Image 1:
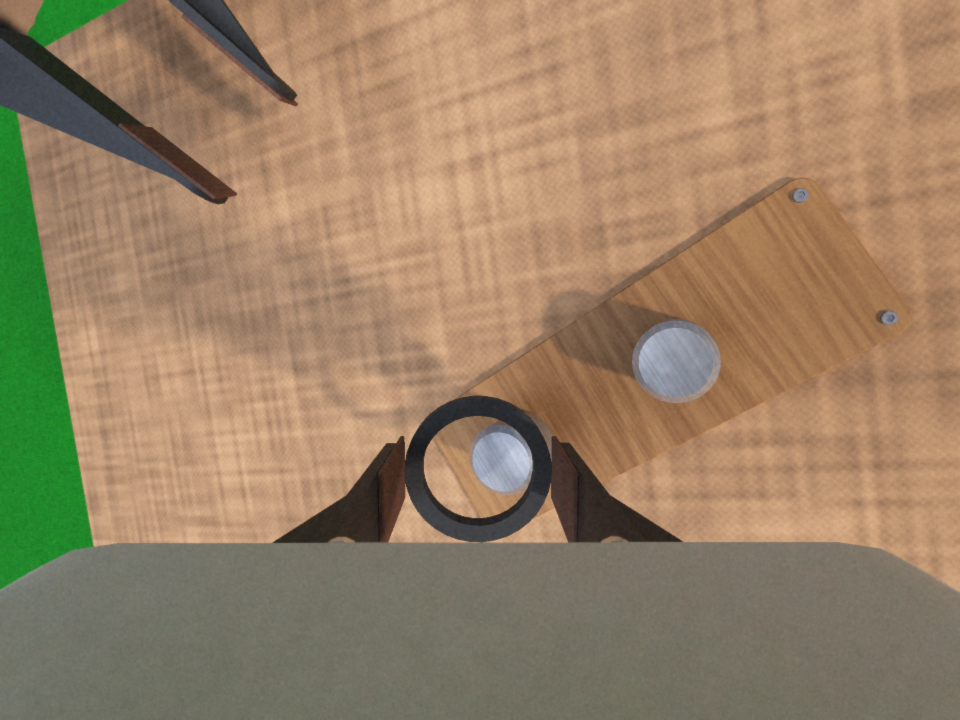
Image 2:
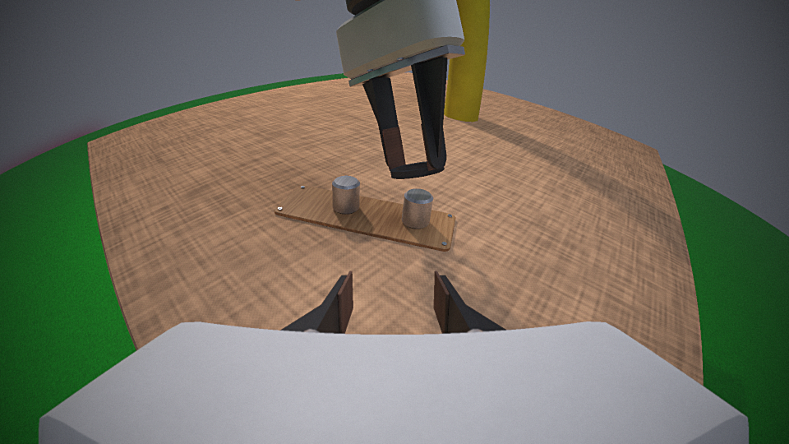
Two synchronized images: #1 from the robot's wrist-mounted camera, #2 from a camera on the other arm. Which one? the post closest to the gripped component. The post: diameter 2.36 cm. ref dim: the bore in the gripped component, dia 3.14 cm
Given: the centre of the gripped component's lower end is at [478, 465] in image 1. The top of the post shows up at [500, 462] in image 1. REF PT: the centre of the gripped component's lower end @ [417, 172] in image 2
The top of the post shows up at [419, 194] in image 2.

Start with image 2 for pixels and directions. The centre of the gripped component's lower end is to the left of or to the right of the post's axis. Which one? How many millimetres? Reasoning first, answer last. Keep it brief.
Leading end at [417, 172], post at [419, 194]
Gap along the axis ≈ 19.9 mm
Pushed straight on, it lands at [415, 195]
Its miss has a component of 3.9 px to the left
Scale that way ≈ 1.26 px/mm
Offset = 3.9 / 1.26 = 3.1 mm
Answer: Left, 3.1 mm
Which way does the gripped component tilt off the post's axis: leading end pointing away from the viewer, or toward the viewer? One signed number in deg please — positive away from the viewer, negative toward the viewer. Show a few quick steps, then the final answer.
If it were straight, the gripped component would be seen about 66° from end-on
It's seen about 81° from end-on
Its rear end leans 81 - 66 = 15° away from the viewer, so its leading end points toward the viewer
Answer: -15
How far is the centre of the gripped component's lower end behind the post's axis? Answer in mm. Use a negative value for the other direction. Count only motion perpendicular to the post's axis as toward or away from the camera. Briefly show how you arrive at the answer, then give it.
Image 2: leading end at [417, 172], post at [419, 194]
Image 1: leading end at [478, 465], post at [500, 462]
Let g be the gap along the axis, d the offset away from image 2's camera, and s the offset to the right in image 2
s ≈ -3.1 mm
In image 2 it looks 16.0 mm out along the axis: 0.88 g + 0.47 d = 16.0
In image 1 it looks -3.3 mm across the axis (down is positive): 1.0 d - 0.04 s = -3.3
Solving: g = 20.0 mm, d = -3.4 mm
Answer: -3.4
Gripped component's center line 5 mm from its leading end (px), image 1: [478, 471]
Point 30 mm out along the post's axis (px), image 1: [464, 492]
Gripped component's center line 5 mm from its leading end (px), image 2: [416, 166]
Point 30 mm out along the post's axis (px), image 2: [423, 159]
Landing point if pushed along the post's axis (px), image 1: [500, 448]
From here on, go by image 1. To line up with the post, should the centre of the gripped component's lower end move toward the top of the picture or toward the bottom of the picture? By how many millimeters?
Down, 4.6 mm
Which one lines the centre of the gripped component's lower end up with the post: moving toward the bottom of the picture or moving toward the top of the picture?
Down
